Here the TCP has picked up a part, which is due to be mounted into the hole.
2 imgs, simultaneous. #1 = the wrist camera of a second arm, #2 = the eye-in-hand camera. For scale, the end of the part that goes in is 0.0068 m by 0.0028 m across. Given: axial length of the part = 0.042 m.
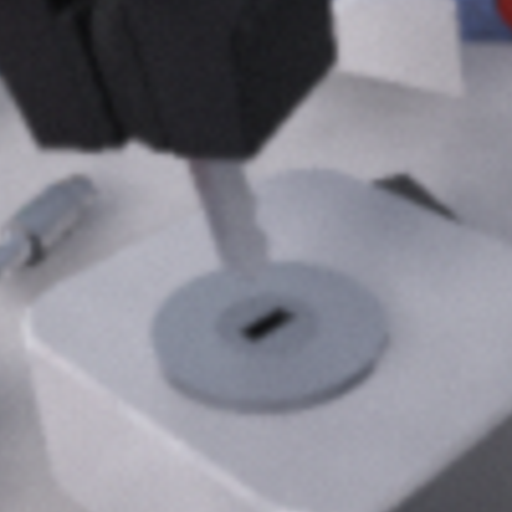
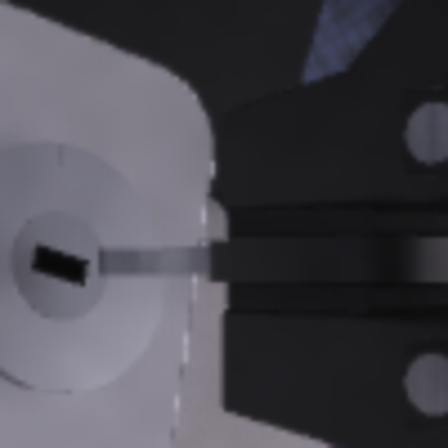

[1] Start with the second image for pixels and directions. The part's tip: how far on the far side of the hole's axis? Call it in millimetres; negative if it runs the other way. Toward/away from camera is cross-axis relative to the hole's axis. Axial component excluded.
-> 1

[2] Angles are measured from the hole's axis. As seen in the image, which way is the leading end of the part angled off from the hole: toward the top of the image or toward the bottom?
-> top

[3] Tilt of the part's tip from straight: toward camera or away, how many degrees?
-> Toward, 6°

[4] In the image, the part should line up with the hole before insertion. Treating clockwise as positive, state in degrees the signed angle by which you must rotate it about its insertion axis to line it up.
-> +17°
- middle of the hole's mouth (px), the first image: (267, 324)
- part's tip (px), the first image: (254, 273)
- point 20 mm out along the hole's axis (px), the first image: (259, 181)
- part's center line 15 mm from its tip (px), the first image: (220, 168)
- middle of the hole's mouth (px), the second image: (60, 265)
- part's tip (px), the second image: (105, 261)
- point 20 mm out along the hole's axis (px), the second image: (164, 233)
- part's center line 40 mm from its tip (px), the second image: (424, 259)
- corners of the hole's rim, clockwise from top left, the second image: (35, 243), (88, 261), (84, 287), (30, 269)
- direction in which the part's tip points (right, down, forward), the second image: [-0.56, 0.00, 0.83]
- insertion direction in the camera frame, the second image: [-0.43, 0.16, 0.89]
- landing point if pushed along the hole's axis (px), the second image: (67, 272)
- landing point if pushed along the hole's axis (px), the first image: (257, 326)
